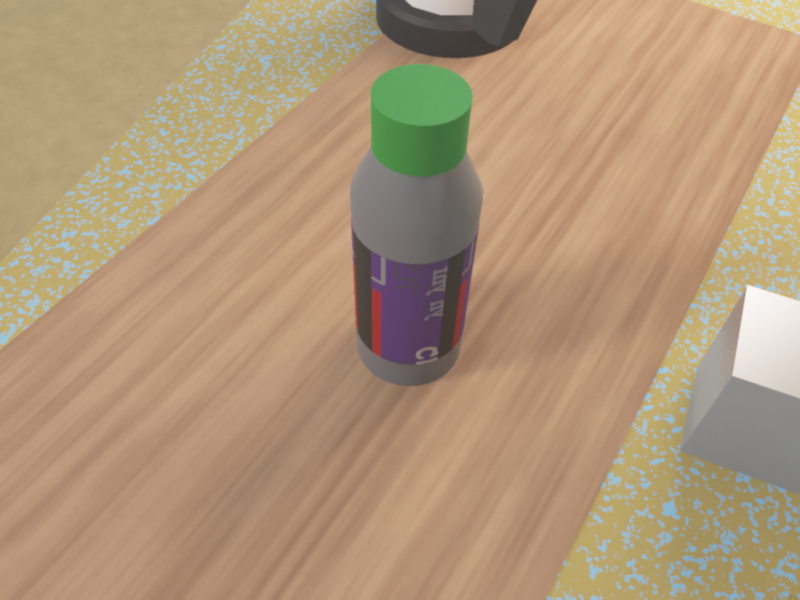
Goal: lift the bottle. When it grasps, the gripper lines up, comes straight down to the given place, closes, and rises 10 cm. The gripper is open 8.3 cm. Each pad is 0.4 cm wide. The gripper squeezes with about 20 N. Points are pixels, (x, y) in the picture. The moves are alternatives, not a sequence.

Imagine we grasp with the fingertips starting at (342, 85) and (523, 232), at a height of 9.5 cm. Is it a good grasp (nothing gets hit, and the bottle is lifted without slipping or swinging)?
Yes.

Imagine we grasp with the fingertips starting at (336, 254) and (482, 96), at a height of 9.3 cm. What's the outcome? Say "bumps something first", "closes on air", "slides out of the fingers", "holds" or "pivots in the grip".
holds

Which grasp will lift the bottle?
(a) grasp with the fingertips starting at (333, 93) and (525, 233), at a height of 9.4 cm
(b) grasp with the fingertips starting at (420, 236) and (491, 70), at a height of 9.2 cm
(a)

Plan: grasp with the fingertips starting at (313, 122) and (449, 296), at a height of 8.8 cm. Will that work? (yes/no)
no

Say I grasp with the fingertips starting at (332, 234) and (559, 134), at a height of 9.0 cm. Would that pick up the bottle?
No

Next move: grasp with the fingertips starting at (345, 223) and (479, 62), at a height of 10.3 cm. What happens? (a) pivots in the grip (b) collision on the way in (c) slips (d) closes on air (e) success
e
